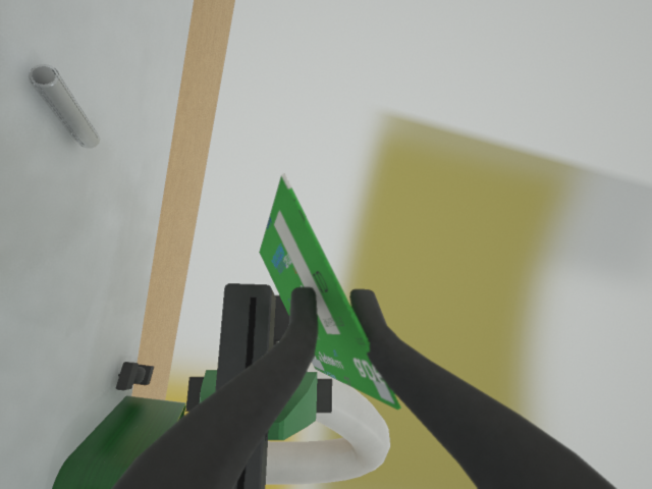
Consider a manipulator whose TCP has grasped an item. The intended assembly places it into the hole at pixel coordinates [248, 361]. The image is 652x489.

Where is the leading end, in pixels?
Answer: (287, 309)

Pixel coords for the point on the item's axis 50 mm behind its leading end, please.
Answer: (308, 300)

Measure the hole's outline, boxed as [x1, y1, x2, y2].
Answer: [240, 297, 256, 431]

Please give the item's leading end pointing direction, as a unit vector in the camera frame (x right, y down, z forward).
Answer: [-0.22, 0.21, 0.95]

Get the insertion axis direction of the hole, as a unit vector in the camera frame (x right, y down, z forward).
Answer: [-0.08, 0.23, 0.97]

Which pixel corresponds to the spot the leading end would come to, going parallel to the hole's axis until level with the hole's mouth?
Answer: (287, 310)

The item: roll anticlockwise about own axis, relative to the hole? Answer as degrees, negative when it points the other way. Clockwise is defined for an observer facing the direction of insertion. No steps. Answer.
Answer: +29

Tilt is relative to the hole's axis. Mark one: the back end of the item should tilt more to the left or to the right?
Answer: left

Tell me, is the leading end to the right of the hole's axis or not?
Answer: yes

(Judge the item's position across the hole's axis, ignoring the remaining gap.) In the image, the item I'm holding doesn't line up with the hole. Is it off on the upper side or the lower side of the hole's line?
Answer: upper

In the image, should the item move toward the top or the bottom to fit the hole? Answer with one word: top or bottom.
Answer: bottom

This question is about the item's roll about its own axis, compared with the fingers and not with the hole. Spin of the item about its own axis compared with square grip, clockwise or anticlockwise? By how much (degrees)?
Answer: anticlockwise, 29°

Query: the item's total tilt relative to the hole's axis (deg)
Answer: 8°
